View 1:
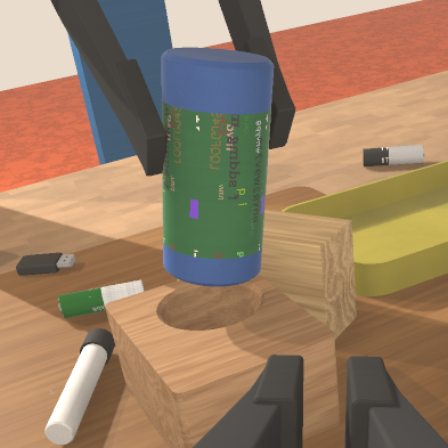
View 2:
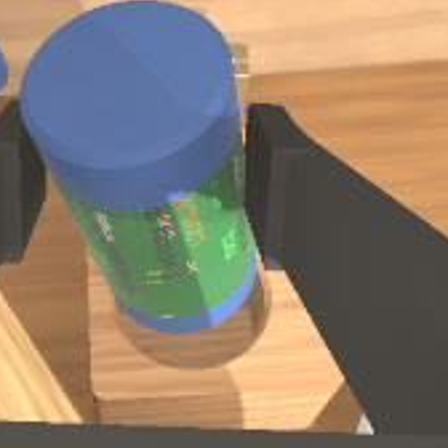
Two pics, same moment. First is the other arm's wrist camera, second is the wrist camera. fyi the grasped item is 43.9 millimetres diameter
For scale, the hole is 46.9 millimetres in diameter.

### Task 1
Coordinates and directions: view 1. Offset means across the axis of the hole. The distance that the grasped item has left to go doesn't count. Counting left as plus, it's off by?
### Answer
-3.4 mm
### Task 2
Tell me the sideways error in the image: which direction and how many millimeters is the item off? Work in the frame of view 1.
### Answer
Right, 3.4 mm
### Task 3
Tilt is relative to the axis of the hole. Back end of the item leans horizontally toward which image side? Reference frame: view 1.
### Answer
Right
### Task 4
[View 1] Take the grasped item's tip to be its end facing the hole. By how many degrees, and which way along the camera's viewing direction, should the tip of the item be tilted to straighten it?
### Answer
2.5° away from the camera
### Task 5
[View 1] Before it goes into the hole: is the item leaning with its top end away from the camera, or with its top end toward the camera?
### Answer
away
